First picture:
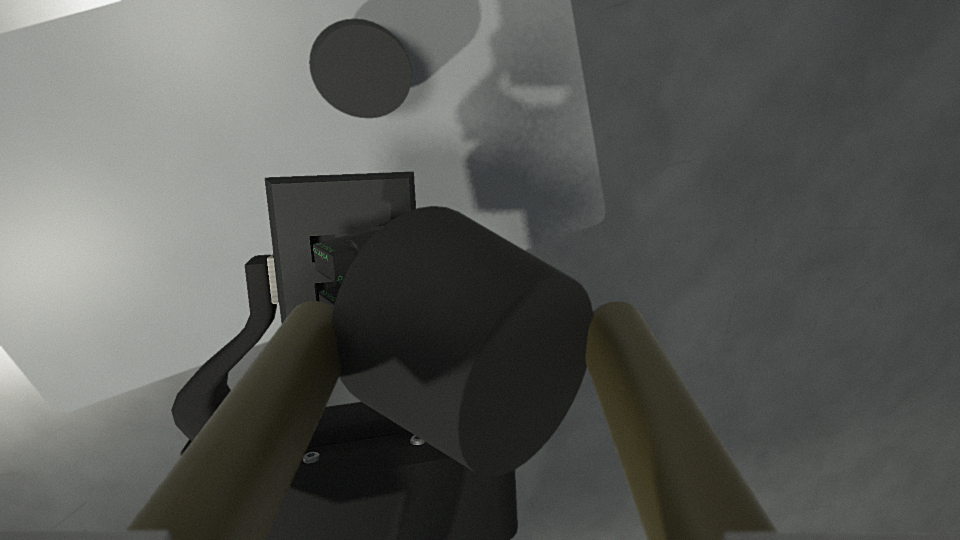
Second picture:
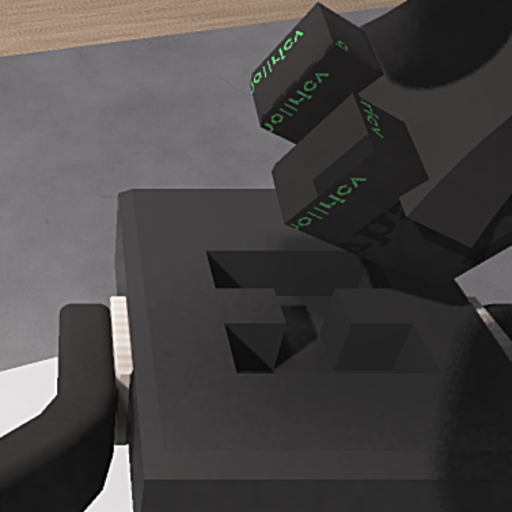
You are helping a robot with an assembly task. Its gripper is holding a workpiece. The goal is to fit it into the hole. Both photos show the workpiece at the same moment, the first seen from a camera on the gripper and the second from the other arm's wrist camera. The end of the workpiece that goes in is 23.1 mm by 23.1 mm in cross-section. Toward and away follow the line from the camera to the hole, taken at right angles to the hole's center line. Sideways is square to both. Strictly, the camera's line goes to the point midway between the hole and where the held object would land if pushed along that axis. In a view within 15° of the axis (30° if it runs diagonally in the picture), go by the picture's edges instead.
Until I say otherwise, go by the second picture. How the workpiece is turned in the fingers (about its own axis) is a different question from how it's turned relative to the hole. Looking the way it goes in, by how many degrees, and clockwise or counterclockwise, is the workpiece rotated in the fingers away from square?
It's rotated 2° clockwise away from square.
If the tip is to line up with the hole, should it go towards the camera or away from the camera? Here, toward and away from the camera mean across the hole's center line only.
towards
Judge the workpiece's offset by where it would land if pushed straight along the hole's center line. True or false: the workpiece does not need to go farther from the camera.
True
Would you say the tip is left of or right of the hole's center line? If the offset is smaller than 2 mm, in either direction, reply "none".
none
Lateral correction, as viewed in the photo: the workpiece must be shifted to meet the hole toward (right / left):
Right
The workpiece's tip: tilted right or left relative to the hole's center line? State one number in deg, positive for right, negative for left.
-32
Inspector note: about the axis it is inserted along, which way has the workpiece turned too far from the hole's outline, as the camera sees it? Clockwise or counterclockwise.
counterclockwise
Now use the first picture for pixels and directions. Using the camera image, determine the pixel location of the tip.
(351, 269)
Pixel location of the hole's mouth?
(351, 269)
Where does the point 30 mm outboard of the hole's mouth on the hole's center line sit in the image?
(353, 289)
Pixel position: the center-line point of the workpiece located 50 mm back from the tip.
(465, 338)
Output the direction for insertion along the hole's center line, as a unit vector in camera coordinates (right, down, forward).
[-0.25, -0.18, 0.95]
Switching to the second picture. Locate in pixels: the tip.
(336, 182)
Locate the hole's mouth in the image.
(311, 305)
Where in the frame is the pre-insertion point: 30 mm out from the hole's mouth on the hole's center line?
(380, 81)
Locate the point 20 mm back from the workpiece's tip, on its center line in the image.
(497, 52)
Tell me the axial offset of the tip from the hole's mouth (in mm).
16.4 mm
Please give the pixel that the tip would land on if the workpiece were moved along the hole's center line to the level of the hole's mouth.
(305, 290)
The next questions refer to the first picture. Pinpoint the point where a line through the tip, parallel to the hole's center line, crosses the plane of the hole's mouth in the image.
(350, 260)
